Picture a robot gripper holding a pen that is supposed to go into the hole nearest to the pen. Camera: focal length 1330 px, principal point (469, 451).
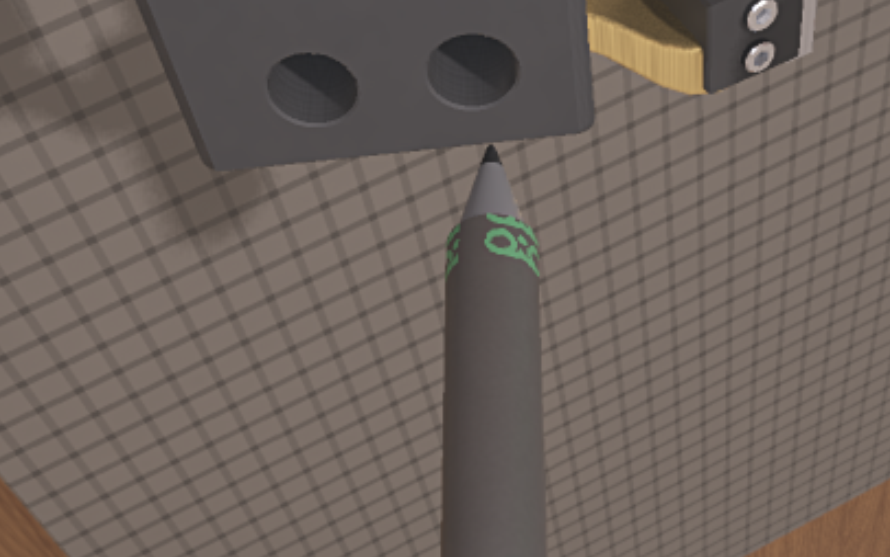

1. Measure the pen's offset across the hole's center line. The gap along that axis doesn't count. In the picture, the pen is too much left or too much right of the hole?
Too much right
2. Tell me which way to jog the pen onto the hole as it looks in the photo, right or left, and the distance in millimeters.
Left, 2.2 millimeters
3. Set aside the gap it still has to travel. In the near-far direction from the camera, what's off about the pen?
It's too far from the camera.
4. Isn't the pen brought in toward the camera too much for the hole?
No
